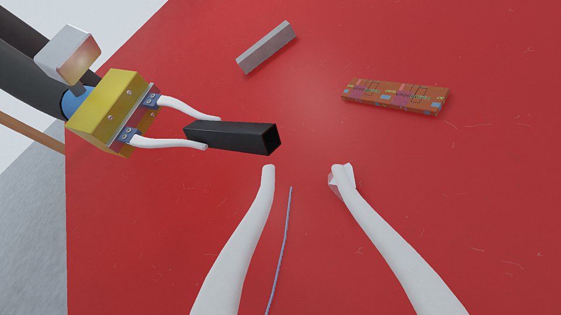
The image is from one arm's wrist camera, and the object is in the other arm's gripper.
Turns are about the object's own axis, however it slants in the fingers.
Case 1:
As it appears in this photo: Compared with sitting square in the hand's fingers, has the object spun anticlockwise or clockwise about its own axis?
Clockwise

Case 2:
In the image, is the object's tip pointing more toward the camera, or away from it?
Toward
